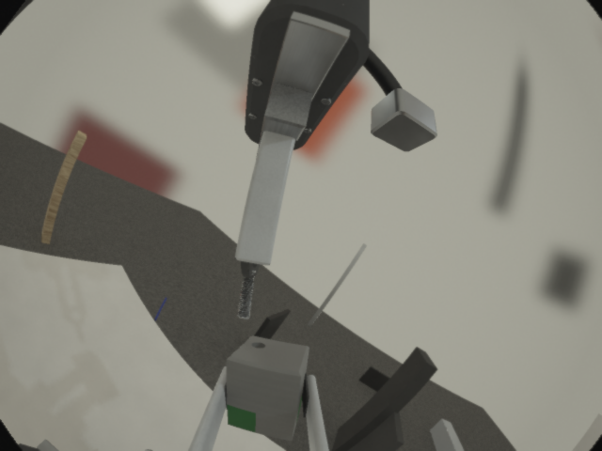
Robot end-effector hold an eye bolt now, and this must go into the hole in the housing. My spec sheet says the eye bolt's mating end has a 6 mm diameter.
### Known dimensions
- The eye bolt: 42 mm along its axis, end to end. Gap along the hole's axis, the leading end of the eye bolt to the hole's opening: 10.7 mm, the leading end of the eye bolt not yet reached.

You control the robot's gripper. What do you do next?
Tilt the eye bolt's tail end 3° left and 6° towards the camera, pivoting on its tip. Shift the eye bolt 7.9 mm right and 6.7 mm towards the camera. Then push it straight in.
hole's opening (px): [258, 345]
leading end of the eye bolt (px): [243, 317]
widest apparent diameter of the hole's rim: 14 px
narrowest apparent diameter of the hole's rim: 6 px
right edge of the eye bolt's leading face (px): [249, 318]
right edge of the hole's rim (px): [265, 345]
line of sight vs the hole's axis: 65°
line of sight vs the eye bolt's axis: 78°
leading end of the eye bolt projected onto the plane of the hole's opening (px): [242, 337]
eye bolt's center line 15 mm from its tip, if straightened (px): [245, 286]
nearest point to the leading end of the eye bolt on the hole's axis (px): [260, 324]
